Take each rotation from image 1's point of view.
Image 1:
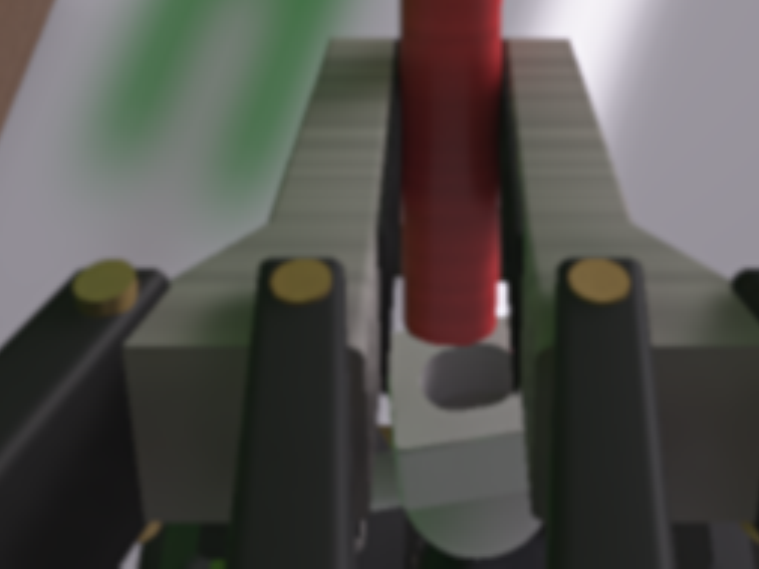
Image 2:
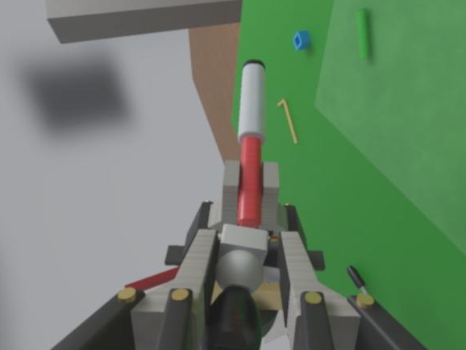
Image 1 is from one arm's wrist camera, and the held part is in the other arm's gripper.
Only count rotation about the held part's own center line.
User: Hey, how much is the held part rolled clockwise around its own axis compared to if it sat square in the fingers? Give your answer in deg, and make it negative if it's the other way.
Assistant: -8

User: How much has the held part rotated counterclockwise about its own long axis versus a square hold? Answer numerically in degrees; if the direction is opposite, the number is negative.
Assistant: +8
